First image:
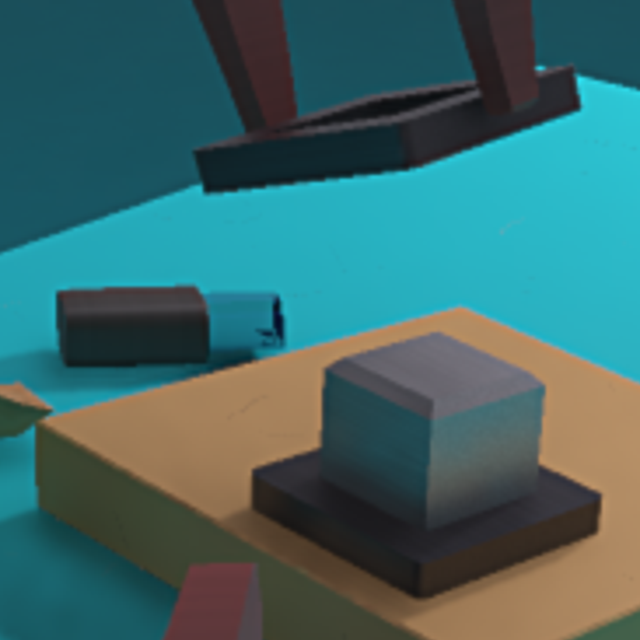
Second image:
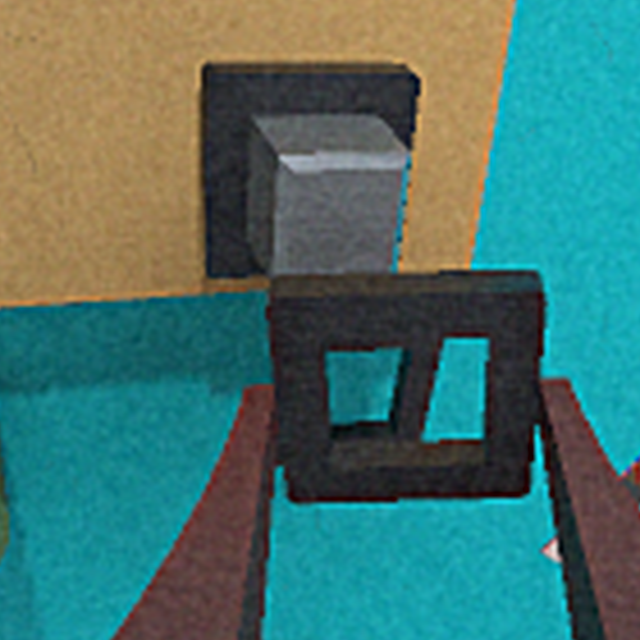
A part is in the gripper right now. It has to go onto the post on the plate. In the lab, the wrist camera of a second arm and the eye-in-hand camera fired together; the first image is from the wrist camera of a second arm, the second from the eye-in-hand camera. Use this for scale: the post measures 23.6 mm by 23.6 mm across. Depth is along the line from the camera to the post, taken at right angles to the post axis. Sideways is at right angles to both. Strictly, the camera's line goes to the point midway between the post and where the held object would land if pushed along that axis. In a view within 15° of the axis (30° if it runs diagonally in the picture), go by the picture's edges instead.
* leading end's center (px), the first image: [394, 152]
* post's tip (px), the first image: [435, 364]
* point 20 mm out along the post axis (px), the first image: [444, 235]
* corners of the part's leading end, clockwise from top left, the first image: [198, 196], [378, 136], [588, 108], [413, 170]
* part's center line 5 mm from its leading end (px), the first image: [386, 116]
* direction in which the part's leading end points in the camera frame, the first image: [0.20, 0.92, 0.33]
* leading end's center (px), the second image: [406, 380]
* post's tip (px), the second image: [344, 223]
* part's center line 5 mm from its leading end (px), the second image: [407, 400]
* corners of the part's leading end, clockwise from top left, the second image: [267, 273], [542, 267], [526, 472], [289, 478]
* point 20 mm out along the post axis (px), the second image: [383, 277]
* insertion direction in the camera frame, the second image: [-0.36, -0.57, 0.74]
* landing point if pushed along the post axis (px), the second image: [338, 279]
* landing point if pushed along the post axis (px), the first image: [382, 379]

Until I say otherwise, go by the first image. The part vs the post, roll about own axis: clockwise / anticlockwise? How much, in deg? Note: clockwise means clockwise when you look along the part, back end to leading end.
8° anticlockwise

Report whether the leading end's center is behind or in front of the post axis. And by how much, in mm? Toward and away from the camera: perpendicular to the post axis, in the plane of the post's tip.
7.4 mm in front

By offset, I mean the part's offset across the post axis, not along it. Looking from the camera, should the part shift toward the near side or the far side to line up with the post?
Far side

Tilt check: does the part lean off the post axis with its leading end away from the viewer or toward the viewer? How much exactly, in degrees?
11° toward

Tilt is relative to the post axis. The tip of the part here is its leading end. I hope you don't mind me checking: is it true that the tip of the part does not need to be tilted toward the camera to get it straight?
Yes

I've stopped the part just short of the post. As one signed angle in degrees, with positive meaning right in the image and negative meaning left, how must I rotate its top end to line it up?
16°

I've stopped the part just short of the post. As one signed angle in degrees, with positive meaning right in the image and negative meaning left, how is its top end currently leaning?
-16°

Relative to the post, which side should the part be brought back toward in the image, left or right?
Right

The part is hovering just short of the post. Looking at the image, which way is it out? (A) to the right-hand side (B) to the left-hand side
B
